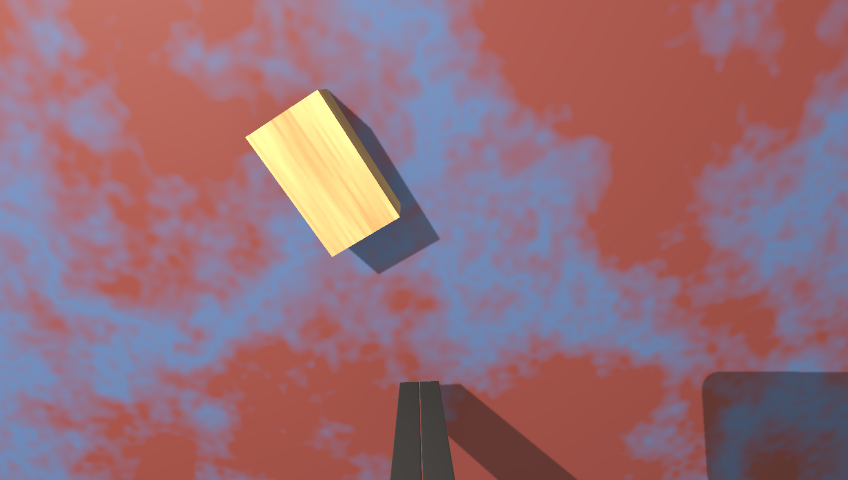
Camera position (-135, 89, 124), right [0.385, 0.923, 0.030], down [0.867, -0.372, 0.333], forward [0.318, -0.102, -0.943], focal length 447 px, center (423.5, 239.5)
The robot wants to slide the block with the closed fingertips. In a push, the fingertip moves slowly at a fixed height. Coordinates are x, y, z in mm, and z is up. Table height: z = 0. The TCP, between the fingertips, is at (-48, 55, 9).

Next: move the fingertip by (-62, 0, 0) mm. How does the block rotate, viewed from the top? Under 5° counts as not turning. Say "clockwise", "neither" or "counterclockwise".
clockwise

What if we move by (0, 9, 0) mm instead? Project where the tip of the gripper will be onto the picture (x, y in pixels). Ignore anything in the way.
(446, 388)
